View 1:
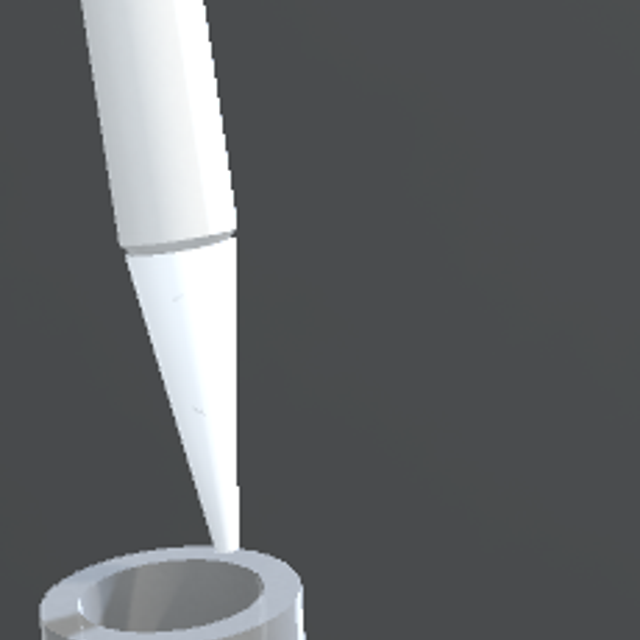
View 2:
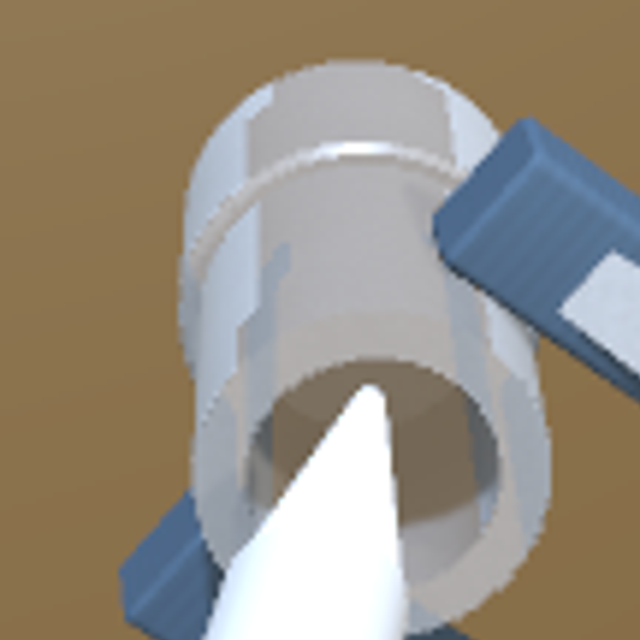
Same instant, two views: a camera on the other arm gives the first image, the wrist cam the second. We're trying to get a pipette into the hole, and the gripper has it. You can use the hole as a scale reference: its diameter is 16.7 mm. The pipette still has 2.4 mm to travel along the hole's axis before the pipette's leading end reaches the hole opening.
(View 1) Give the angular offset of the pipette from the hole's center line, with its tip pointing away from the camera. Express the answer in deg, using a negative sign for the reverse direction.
-6

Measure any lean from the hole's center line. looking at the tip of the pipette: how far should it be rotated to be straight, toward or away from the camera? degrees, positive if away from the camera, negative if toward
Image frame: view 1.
+6°

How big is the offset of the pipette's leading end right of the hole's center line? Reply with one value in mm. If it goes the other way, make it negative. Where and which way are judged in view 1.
+5

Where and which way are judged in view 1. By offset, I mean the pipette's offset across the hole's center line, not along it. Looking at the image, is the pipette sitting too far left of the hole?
No

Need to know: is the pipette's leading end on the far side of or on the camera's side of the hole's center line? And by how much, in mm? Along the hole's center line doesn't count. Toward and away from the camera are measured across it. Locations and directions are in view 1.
Far side, 3 mm

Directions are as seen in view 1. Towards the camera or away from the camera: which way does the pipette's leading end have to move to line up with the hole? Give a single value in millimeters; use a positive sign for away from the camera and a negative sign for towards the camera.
-3

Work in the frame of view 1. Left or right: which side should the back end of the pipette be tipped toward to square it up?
Right

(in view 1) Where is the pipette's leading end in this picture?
(226, 550)

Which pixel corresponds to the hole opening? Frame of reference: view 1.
(171, 594)

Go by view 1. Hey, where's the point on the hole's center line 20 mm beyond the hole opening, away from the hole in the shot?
(156, 379)

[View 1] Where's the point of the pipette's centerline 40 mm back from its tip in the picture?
(160, 120)

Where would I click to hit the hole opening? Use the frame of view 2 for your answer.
(373, 477)

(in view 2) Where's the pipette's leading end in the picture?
(369, 402)

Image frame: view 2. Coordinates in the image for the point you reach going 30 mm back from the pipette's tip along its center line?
(313, 611)

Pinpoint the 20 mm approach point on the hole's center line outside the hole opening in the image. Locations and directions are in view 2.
(382, 608)

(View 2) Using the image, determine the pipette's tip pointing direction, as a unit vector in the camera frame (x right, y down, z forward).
[-0.02, -0.31, 0.95]

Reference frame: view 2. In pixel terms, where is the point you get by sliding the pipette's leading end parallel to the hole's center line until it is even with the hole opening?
(368, 388)

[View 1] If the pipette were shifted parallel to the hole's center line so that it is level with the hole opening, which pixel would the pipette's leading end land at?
(228, 574)
